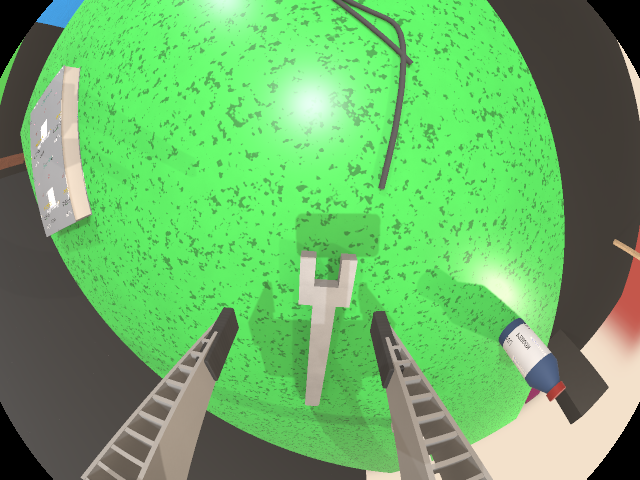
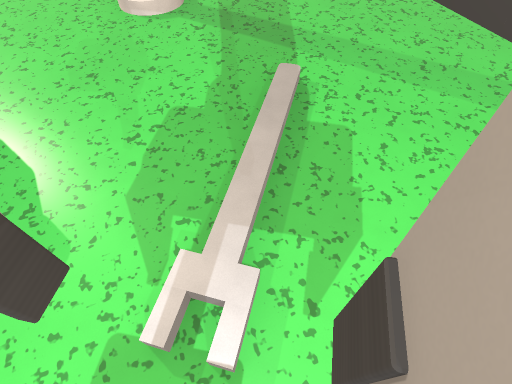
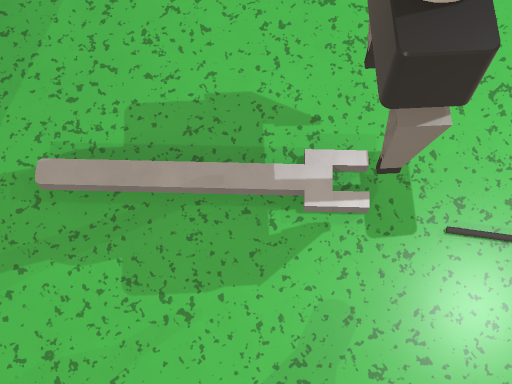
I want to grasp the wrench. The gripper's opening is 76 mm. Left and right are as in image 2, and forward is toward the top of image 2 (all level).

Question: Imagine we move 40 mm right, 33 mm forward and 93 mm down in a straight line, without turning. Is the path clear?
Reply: No.
